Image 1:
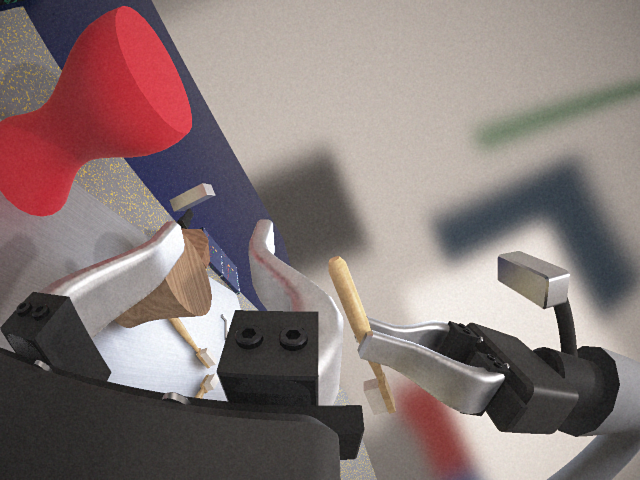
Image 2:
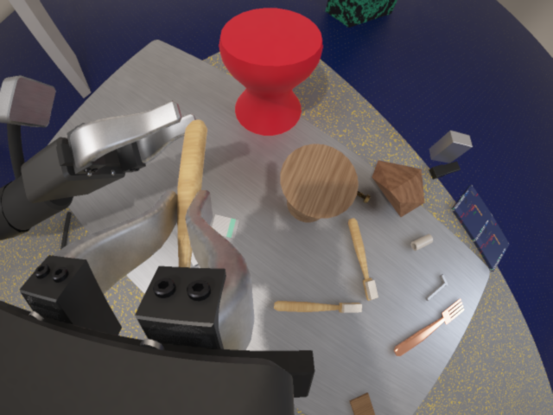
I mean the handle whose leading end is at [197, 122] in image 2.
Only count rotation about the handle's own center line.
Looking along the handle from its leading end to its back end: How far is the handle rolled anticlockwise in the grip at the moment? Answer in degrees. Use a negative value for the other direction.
-8
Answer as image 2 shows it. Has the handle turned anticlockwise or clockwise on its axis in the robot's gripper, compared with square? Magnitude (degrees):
8 degrees anticlockwise
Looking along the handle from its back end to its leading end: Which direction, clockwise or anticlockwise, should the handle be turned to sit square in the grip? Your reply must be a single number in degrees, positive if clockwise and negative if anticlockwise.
8
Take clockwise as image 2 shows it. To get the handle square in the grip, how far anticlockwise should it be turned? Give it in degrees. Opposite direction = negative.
-8
